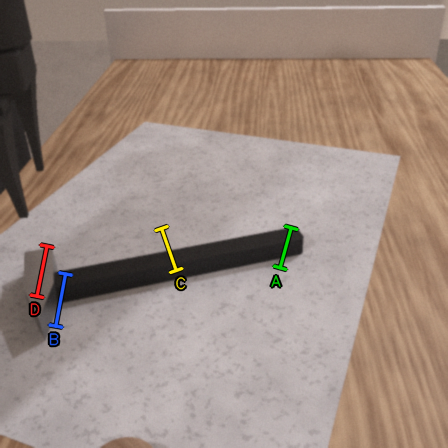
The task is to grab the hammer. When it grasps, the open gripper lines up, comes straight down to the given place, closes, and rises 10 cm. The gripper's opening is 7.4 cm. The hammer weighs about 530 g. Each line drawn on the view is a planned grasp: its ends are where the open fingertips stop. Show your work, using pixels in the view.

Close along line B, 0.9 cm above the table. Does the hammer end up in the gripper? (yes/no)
Open fingertips: (65, 273) and (55, 326)
Way in: clear.
The fingers overlap it by 1.1 cm from their tips.
Width at the pads: 2.4 cm
Once gripped, the pads press on it about 5° from head-on.
Weight: about 530 g
Center of mass: (62, 282), 0.2 cm horizontally from the middle of where it's gripped
The pads can hold that.
Answer: yes
